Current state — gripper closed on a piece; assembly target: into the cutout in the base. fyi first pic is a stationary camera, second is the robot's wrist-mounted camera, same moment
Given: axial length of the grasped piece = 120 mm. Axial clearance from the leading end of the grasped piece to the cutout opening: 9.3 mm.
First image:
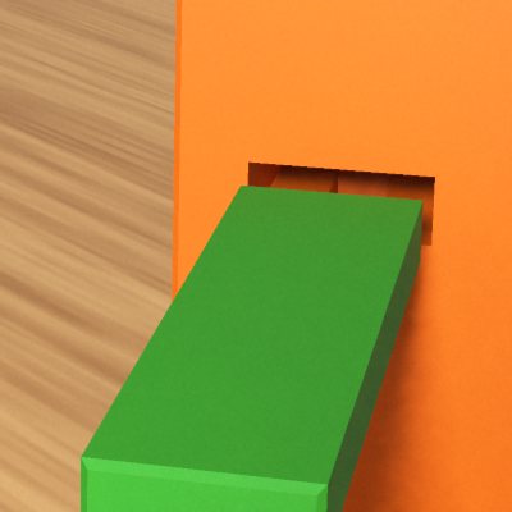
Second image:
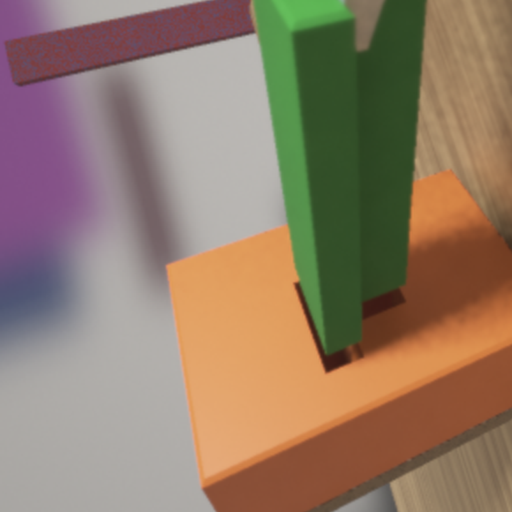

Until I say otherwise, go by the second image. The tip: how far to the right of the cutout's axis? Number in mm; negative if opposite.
0.4
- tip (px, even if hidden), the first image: (328, 276)
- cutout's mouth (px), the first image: (337, 257)
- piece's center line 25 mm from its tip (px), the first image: (307, 326)
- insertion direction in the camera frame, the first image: [0.24, -0.29, 0.93]
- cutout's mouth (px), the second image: (355, 306)
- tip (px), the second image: (355, 292)
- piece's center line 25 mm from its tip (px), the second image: (354, 248)
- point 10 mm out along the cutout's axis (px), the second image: (354, 291)
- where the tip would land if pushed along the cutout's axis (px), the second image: (356, 306)
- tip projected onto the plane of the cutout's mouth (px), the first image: (336, 259)
